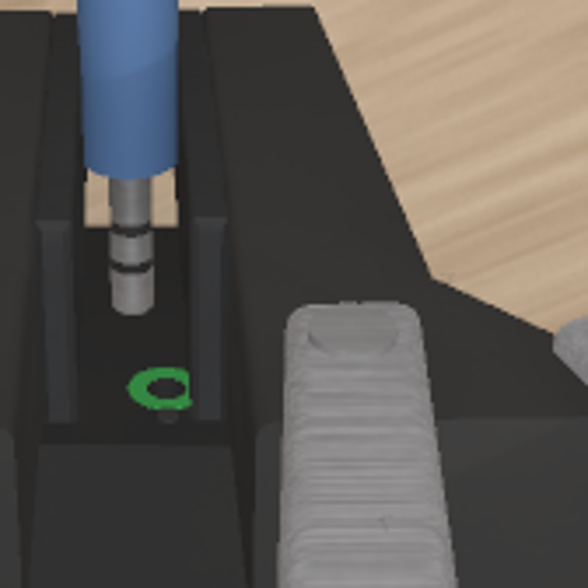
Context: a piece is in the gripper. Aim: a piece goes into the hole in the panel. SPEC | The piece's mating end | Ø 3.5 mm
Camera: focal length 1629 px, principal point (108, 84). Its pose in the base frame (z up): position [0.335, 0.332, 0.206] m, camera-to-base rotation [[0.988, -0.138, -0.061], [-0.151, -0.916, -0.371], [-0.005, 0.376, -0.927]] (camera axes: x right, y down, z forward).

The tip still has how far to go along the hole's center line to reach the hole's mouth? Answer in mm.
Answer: 15 mm

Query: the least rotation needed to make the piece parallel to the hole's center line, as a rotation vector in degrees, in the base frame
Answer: [-2, 0, -1]

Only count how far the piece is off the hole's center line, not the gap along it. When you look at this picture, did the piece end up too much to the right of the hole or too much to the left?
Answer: left

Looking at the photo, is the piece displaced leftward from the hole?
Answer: Yes

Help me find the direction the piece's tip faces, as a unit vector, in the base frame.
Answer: [-0.13, -0.99, -0.03]

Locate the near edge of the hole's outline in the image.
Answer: (166, 399)

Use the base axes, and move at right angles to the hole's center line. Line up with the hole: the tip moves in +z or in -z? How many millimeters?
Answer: -z, 10 mm

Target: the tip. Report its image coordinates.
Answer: (132, 307)

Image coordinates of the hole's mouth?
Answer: (166, 388)

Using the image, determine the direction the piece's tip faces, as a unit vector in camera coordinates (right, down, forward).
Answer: [0.02, 0.91, 0.40]

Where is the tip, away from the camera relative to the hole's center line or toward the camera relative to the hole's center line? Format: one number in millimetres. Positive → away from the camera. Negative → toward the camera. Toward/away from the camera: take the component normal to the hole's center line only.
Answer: -11

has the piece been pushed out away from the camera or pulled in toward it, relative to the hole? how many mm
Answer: pulled in toward the camera, 11 mm

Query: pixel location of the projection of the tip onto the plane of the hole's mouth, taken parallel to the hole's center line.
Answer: (131, 454)
